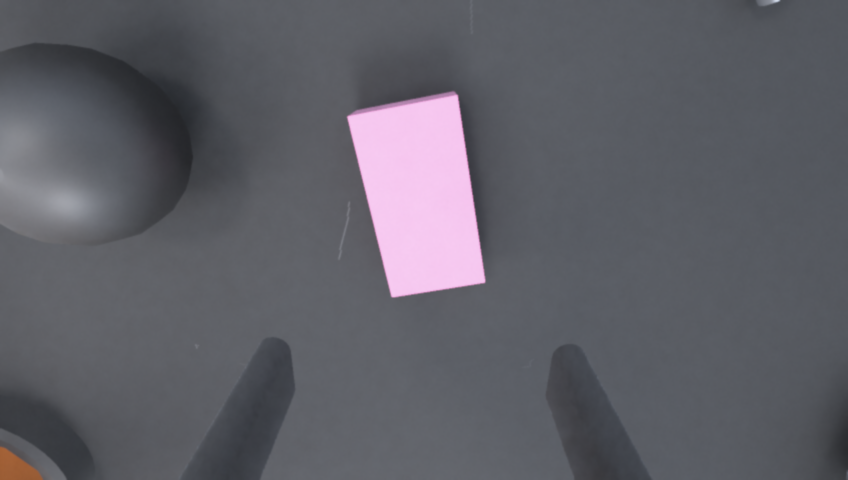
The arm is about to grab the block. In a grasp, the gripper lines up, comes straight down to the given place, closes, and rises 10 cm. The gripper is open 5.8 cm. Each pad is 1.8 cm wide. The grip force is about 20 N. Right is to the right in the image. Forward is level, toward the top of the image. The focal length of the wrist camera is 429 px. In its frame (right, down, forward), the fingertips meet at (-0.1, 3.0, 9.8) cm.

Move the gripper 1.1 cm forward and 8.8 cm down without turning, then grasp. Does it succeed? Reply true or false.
true

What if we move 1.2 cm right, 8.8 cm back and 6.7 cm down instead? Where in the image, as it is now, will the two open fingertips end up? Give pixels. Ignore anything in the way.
(385, 429) and (513, 432)

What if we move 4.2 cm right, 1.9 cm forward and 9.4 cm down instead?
(455, 182) and (596, 185)
